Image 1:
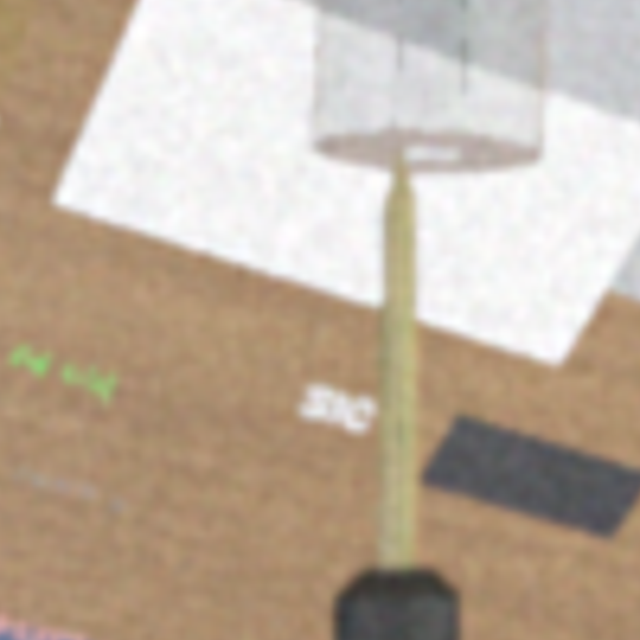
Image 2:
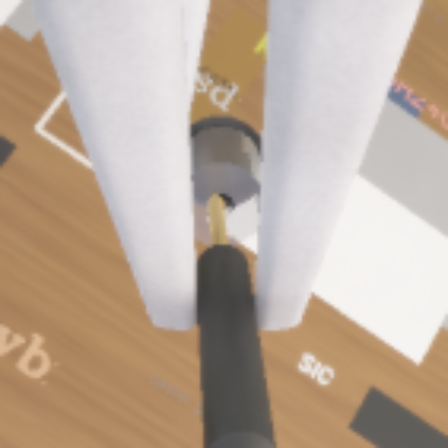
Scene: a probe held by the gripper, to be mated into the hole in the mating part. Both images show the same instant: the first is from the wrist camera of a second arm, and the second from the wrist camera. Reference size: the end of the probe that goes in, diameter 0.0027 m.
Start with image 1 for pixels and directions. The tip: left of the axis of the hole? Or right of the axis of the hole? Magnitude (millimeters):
Left, 2 mm
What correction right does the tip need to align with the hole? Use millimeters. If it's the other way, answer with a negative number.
2
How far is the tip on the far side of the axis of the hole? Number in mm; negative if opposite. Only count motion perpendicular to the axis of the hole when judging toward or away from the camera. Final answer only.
-2
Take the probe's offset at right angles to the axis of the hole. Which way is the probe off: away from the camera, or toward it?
toward
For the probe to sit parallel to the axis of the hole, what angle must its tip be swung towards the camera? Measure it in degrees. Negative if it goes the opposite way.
0
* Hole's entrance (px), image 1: (426, 153)
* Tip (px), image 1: (401, 148)
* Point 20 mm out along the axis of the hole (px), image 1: (415, 440)
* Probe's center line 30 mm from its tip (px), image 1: (397, 593)
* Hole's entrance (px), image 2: (221, 206)
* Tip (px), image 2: (214, 193)
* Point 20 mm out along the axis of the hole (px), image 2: (223, 252)
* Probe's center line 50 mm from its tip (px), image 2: (228, 332)
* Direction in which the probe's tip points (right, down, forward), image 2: [-0.08, -0.53, 0.84]
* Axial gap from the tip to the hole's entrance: 0 mm
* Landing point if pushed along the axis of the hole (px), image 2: (214, 193)
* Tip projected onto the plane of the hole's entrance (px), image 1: (401, 146)
